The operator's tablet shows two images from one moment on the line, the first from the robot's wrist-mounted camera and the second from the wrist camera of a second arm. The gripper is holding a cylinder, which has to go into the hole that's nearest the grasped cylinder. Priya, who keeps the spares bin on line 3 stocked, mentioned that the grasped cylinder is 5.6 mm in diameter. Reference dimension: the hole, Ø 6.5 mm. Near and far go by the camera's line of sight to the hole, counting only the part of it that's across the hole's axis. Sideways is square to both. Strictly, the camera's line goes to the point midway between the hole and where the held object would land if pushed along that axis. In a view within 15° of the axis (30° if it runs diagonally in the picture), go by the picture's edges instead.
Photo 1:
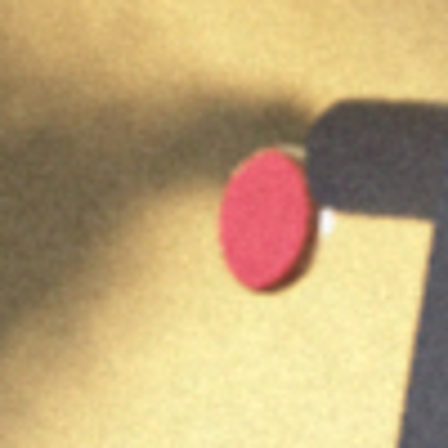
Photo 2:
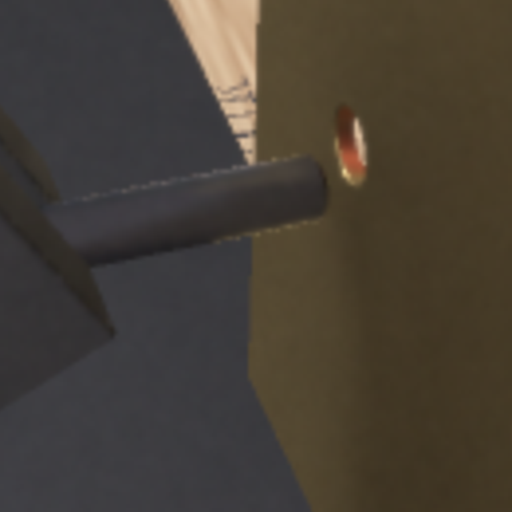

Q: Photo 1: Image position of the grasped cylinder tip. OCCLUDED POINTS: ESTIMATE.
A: [341, 155]
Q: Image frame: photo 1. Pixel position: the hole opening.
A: [275, 220]
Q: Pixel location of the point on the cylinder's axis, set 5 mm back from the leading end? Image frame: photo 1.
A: [404, 159]
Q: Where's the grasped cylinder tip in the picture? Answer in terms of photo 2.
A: [319, 186]
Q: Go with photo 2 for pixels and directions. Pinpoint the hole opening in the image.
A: [349, 145]
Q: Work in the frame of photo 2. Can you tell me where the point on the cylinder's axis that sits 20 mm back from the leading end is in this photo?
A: [82, 233]
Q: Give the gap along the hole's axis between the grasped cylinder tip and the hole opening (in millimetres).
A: 2.4 mm
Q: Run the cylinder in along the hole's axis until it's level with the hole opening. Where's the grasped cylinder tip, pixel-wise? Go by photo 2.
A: [346, 180]
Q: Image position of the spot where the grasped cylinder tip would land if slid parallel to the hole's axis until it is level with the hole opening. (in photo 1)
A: [313, 153]
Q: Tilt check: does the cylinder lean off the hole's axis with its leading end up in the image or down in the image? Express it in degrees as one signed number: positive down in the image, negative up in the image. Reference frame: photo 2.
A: 0.0
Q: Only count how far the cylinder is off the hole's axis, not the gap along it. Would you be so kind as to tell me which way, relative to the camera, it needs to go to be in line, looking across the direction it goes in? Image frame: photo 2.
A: Toward the camera
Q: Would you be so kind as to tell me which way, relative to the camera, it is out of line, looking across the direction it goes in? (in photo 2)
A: Away from the camera
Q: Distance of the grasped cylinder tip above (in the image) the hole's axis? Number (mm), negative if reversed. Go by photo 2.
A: -2.8
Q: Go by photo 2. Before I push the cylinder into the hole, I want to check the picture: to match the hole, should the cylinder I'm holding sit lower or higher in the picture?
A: higher
